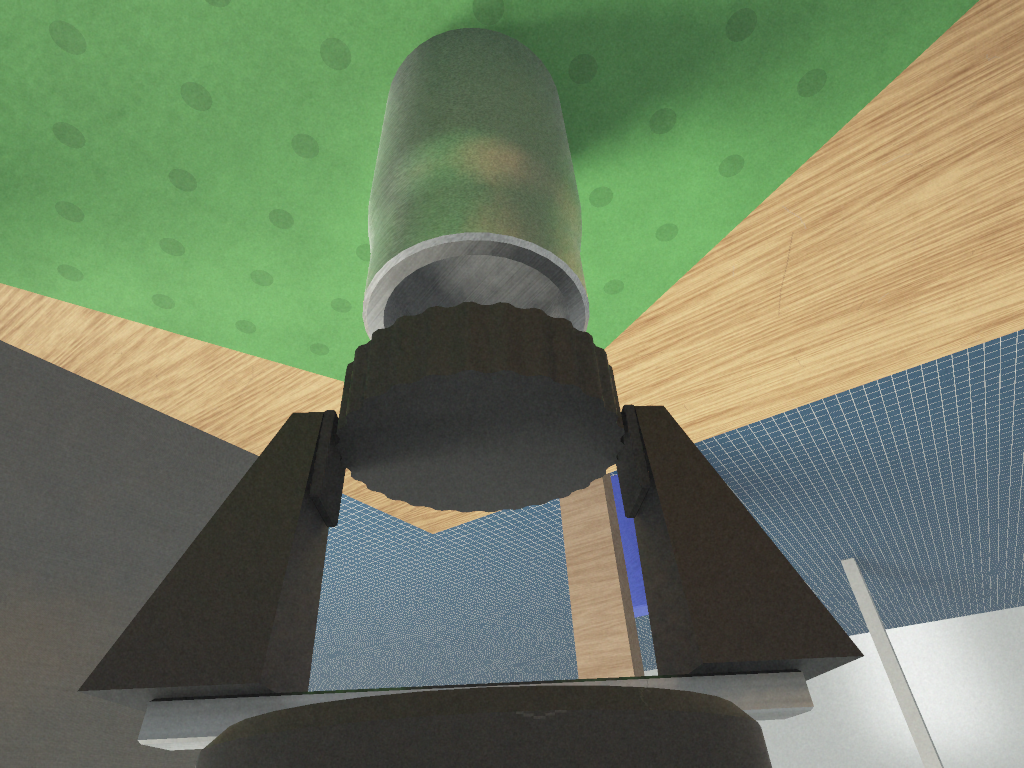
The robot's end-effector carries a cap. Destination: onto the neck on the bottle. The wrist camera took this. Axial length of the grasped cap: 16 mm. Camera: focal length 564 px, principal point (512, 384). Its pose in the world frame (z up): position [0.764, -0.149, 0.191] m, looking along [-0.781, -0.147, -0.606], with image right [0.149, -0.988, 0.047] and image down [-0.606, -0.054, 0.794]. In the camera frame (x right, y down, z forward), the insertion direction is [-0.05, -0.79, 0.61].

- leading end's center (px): (481, 394)
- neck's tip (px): (477, 327)
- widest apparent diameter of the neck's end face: 218 px
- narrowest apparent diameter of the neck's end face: 151 px
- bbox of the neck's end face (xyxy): [367, 240, 584, 391]
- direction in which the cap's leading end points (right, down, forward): [-0.05, -0.81, 0.58]
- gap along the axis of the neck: 16.8 mm
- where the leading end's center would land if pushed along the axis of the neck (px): (480, 340)
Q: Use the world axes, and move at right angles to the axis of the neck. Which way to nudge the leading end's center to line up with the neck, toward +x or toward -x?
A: +x
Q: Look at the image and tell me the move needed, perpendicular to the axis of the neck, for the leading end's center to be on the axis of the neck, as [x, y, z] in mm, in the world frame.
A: [4.5, 1.1, 0.0]
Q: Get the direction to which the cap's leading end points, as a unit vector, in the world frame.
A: [0.03, 0.00, -1.00]
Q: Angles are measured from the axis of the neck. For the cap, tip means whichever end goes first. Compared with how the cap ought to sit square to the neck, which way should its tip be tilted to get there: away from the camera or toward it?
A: Away from the camera
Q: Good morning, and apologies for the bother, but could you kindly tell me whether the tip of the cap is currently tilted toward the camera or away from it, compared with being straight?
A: Toward
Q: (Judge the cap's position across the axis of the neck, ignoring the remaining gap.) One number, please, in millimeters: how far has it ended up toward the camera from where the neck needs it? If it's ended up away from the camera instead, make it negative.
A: -4.6 mm
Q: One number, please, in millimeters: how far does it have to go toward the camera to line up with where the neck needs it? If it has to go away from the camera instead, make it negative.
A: +4.6 mm
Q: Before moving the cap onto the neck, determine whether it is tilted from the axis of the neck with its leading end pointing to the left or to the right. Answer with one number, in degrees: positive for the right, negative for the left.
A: 0
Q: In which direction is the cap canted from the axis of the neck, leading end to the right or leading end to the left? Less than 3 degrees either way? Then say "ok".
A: ok
